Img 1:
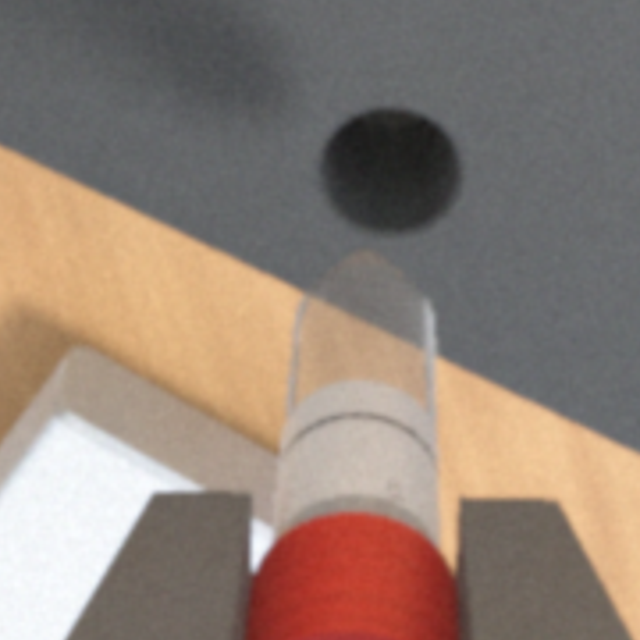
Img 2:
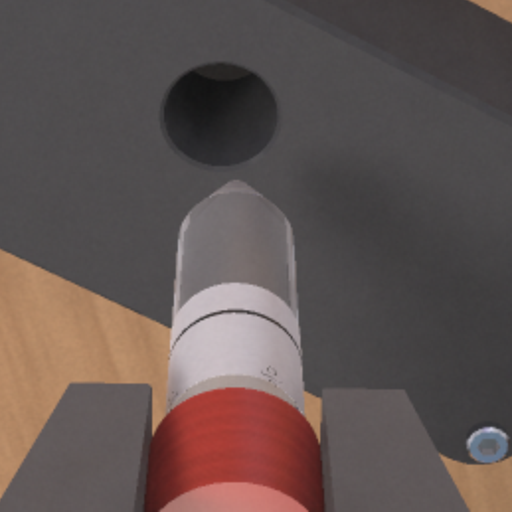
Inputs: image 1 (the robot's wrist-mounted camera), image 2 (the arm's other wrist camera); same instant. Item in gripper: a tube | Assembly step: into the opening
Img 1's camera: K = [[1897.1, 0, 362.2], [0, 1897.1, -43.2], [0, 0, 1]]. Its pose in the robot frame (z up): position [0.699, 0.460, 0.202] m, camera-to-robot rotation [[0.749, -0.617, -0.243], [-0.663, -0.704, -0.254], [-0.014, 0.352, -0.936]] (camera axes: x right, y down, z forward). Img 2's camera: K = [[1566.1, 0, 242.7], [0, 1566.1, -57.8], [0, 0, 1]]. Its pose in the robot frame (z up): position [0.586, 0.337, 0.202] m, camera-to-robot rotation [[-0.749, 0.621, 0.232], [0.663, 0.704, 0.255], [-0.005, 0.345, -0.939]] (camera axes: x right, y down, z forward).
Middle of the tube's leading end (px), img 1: (366, 262)
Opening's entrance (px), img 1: (389, 172)
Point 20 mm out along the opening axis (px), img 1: (389, 277)
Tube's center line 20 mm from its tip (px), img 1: (361, 391)
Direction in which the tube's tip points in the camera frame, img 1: [0.02, -0.36, 0.93]
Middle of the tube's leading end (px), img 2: (236, 192)
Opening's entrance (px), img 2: (220, 117)
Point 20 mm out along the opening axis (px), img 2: (217, 202)
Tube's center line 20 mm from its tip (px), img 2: (235, 294)
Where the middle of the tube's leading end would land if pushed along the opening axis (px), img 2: (237, 118)
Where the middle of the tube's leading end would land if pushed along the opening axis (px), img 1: (368, 171)

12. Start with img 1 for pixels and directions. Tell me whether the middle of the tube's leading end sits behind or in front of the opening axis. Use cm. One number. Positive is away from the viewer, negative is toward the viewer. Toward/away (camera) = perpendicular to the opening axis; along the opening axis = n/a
-0.01

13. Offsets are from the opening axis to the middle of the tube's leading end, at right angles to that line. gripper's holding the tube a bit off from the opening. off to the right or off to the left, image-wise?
to the left

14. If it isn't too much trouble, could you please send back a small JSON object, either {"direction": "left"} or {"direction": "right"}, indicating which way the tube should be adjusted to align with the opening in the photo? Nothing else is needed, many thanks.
{"direction": "right"}

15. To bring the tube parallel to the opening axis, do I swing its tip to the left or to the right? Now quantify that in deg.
0°

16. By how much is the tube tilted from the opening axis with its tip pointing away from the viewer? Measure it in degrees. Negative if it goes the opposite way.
0

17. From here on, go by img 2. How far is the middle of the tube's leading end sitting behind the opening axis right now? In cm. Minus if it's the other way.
0.00
